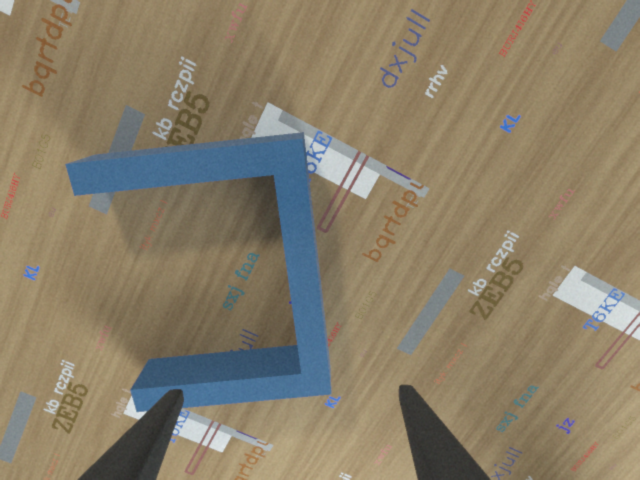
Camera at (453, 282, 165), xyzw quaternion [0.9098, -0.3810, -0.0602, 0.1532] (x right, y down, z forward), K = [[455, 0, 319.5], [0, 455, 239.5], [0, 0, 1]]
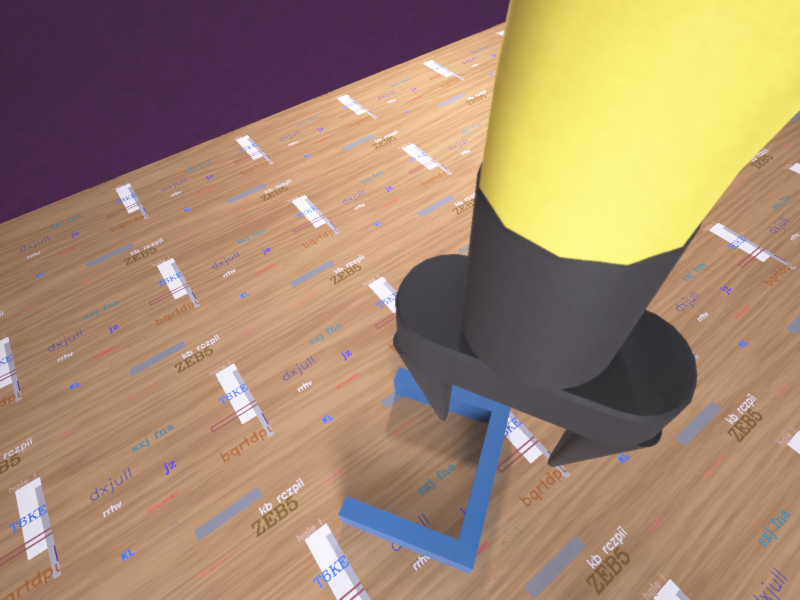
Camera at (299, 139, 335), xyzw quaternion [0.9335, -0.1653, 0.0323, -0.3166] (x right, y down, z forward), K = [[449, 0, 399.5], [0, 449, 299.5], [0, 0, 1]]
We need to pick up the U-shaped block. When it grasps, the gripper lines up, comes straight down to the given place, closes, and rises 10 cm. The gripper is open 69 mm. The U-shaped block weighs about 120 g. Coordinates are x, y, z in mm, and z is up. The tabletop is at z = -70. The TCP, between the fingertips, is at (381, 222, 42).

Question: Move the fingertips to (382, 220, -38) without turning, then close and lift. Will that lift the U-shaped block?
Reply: No.
